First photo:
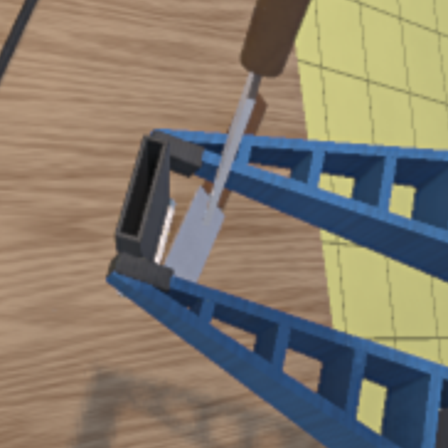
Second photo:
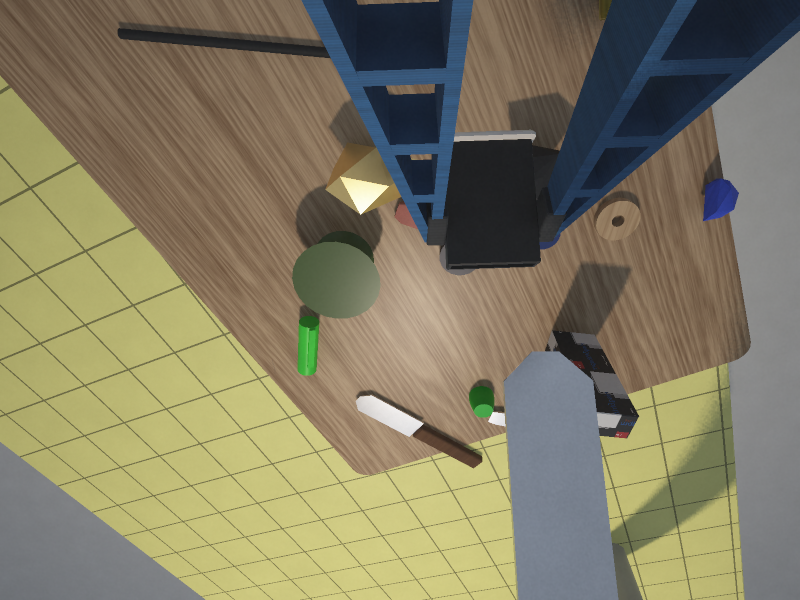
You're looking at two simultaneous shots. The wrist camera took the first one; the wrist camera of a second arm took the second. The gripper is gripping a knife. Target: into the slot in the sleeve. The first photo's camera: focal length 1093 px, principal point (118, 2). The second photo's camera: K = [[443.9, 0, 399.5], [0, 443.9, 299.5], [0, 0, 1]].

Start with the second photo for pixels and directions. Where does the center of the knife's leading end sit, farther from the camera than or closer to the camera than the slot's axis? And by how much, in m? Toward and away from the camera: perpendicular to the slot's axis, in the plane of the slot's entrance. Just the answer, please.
0.0180 m closer

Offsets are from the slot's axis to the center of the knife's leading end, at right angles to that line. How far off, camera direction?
18.0 mm too close to the camera.

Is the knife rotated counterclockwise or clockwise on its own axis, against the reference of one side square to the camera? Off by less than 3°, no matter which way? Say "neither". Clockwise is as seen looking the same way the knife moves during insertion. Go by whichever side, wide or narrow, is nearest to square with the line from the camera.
clockwise

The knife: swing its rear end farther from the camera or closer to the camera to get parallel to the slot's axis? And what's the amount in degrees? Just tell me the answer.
6° farther

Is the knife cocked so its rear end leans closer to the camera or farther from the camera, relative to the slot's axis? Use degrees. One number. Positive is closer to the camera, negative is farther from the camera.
+6

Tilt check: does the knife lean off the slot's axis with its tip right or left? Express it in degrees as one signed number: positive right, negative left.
0

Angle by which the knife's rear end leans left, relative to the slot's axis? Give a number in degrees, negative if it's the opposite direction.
0
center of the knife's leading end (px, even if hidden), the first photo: (214, 190)
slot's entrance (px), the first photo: (142, 186)
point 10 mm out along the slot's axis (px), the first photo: (141, 171)
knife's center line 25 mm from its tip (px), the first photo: (230, 145)
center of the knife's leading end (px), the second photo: (544, 351)
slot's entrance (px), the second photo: (492, 266)
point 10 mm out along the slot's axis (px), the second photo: (494, 296)
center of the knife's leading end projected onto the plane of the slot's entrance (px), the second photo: (537, 249)
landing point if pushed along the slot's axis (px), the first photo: (211, 235)
